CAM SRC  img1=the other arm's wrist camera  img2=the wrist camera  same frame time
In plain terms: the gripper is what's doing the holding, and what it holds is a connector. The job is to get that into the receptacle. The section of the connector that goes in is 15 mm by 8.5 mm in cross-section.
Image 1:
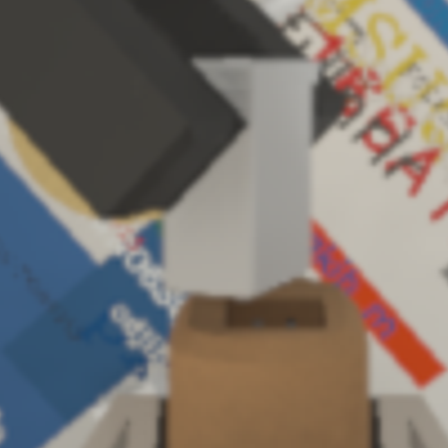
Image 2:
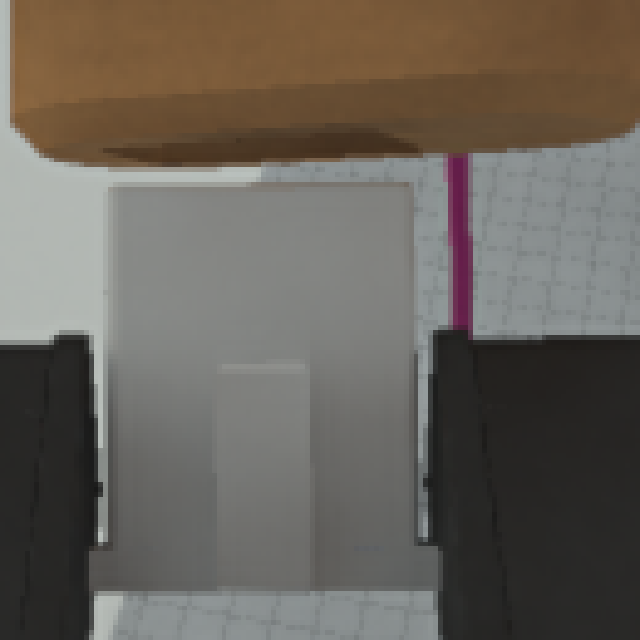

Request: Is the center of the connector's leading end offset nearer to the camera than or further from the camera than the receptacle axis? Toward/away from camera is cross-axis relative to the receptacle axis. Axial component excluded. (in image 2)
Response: Nearer
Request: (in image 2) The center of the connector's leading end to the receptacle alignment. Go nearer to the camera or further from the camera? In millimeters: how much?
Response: 3.2 mm further
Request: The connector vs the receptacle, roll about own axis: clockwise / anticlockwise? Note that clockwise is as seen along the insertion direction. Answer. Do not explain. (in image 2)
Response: Clockwise
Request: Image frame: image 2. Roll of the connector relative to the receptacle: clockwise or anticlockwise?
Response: Clockwise
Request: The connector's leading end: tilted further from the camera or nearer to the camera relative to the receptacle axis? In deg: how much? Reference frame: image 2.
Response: 0 degrees
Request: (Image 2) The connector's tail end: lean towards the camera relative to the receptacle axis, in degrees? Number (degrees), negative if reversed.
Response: 0
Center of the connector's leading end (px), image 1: [240, 281]
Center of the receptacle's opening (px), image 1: [274, 312]
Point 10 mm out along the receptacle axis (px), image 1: [274, 199]
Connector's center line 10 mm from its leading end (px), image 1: [239, 169]
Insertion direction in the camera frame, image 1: [0.00, 0.99, 0.10]
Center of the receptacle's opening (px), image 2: [262, 149]
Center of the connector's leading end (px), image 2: [260, 192]
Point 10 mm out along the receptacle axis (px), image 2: [265, 342]
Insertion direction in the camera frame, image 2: [-0.01, -0.99, 0.16]
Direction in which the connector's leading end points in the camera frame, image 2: [-0.01, -0.99, 0.16]
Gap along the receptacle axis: 2.6 mm
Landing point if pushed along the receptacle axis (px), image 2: [259, 141]
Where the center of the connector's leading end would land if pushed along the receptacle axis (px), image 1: [240, 310]
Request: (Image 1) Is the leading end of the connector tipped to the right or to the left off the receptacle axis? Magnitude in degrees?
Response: 0 degrees
